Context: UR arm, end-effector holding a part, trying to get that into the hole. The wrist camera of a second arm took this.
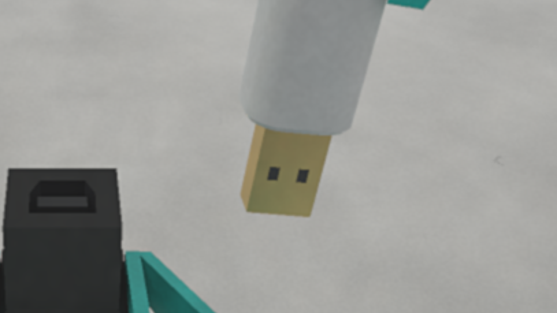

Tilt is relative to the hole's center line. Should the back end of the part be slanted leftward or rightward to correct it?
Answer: It should be slanted leftward.

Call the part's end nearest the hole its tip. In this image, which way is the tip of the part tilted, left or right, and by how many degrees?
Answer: Left, 5 degrees

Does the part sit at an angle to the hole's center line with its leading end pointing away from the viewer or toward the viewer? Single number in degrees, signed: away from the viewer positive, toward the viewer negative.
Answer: -5

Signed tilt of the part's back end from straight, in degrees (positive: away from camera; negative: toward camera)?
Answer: +5°

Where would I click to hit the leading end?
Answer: [271, 201]

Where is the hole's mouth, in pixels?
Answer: [62, 196]

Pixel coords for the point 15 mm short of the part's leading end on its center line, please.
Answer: [298, 90]

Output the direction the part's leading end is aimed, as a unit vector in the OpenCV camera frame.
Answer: [-0.09, 0.86, 0.50]

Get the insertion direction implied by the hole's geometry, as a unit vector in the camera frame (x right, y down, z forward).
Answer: [0.00, 0.82, 0.57]

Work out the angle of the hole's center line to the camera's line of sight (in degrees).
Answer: 57

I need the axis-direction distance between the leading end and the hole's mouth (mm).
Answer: 0.7

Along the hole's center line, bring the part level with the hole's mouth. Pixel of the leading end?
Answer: [271, 206]

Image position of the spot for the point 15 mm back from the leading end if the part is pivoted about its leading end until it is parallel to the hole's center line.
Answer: [289, 94]
